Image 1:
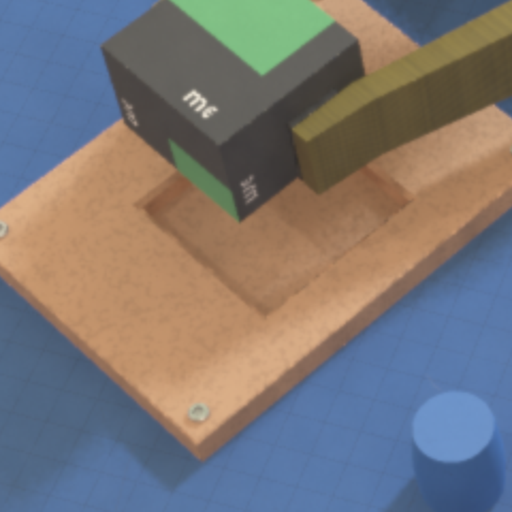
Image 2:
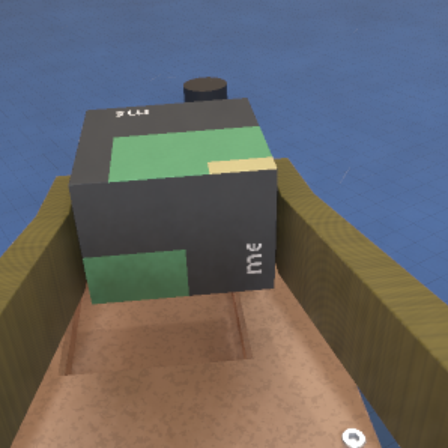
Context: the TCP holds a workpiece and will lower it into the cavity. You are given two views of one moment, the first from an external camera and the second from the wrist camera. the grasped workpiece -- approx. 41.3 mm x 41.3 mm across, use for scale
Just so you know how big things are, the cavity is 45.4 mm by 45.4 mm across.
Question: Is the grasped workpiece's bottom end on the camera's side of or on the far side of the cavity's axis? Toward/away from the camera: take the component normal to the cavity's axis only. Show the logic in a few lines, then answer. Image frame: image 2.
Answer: Image 2: bottom at [179, 246], cavity at [154, 305]
Image 1: bottom at [249, 121], cavity at [274, 201]
Let g be the gap along the axis, d the offset away from image 2's camera, and s the offset to the right in image 2
s ≈ 8.1 mm
In image 2 it looks 14.0 mm out along the axis: 0.78 g + 0.63 d - 0.02 s = 14.0
In image 1 it looks 19.5 mm out along the axis: 0.59 g - 0.42 d + 0.69 s = 19.5
Solving: g = 21.0 mm, d = -3.6 mm
Answer: camera's side
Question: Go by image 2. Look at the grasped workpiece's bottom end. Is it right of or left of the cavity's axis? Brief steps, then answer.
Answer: Bottom at [179, 246], cavity at [154, 305]
Gap along the axis ≈ 21.1 mm
Pushed straight in, it lands at [184, 310]
Its miss has a component of 29.4 px right
Scale that way ≈ 3.62 px/mm
Offset = 29.4 / 3.62 = 8.1 mm
Answer: right
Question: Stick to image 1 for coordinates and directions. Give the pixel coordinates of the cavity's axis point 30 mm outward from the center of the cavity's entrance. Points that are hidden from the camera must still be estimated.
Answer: [256, 126]
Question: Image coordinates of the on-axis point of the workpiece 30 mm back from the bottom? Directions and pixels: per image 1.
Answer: [229, 42]
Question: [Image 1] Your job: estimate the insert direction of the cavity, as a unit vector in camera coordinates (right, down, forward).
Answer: [-0.01, 0.58, 0.81]
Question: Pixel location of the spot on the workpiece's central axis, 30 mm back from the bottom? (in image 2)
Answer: [169, 136]
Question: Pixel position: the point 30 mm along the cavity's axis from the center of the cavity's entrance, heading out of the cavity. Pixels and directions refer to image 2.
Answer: [143, 212]
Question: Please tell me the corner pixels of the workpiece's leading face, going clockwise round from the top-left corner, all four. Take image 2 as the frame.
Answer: [103, 212], [248, 200], [274, 289], [91, 304]
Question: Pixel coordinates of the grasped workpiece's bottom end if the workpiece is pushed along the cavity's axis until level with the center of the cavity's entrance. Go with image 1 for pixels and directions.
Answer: [262, 174]
